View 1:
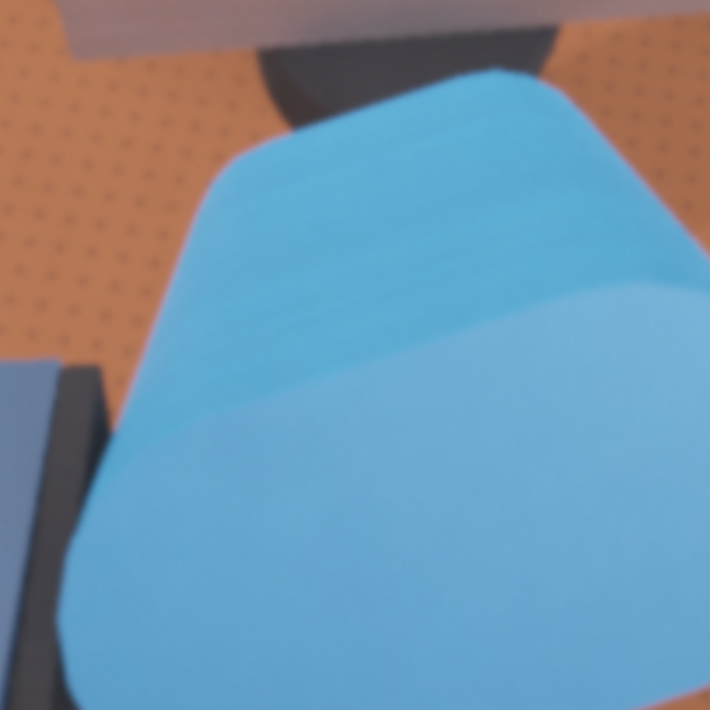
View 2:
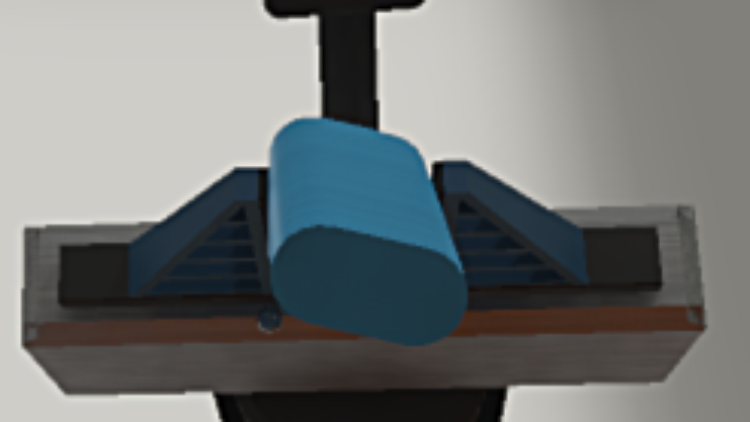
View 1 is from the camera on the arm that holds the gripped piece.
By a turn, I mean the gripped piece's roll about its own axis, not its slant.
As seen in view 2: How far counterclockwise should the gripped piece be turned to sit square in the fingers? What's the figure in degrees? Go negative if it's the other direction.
16.2

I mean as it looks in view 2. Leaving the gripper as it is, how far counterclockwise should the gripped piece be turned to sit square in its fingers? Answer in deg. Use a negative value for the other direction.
16.2

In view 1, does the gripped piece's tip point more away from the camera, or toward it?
Away

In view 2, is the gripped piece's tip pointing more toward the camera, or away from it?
Toward

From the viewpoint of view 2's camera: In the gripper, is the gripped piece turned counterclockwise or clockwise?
Clockwise
